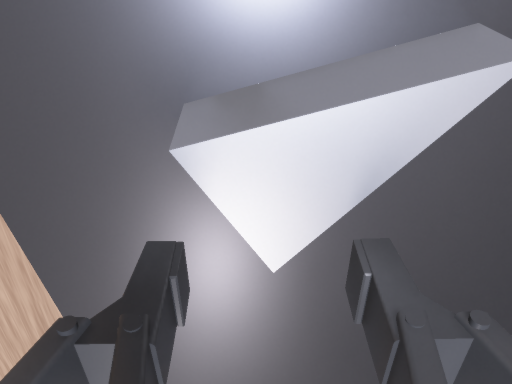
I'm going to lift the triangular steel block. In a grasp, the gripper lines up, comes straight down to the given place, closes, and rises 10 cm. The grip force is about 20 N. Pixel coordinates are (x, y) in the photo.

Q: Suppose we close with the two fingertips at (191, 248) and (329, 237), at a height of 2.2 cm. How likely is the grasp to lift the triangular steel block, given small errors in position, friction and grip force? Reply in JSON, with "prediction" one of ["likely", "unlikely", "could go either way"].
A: {"prediction": "unlikely"}
